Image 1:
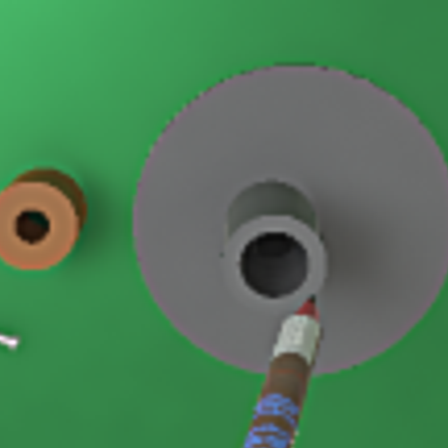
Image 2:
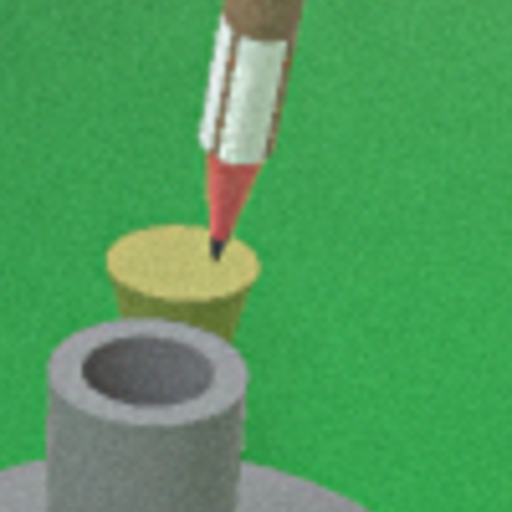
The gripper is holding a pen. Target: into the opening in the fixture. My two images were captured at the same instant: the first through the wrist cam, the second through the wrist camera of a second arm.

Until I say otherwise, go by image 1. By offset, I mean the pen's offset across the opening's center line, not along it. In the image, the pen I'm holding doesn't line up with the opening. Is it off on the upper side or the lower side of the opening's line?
lower

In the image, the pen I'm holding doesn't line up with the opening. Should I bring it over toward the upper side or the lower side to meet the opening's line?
upper

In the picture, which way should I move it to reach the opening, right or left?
left

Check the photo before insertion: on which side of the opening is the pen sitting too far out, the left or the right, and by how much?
The right, 7.5 mm

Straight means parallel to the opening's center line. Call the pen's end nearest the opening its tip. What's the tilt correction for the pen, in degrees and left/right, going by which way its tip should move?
9.7° left

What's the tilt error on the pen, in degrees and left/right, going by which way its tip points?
9.7° right

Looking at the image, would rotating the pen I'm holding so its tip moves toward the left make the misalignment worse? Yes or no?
No

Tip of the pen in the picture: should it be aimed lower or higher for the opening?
lower

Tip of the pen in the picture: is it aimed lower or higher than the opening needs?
higher

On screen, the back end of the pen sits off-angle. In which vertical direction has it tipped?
Down
